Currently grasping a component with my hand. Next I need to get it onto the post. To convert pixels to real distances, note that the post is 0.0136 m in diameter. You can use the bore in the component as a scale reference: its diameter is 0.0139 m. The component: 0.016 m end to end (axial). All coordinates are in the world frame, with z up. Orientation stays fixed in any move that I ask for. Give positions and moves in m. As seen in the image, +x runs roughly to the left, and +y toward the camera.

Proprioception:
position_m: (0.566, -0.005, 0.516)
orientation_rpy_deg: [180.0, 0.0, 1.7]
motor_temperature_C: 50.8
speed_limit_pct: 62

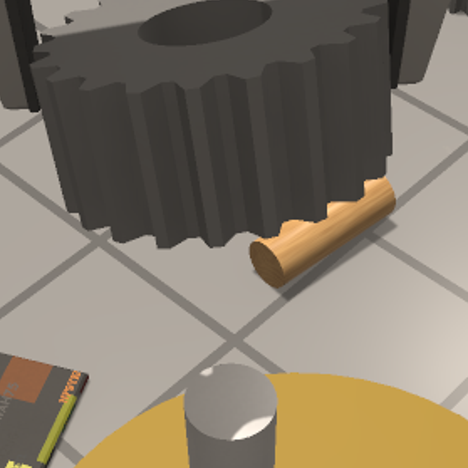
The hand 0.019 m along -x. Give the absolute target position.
(0.547, -0.005, 0.516)

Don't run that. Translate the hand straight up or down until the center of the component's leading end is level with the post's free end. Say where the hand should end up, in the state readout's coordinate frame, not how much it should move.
(0.566, -0.005, 0.474)

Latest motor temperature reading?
50.8 C
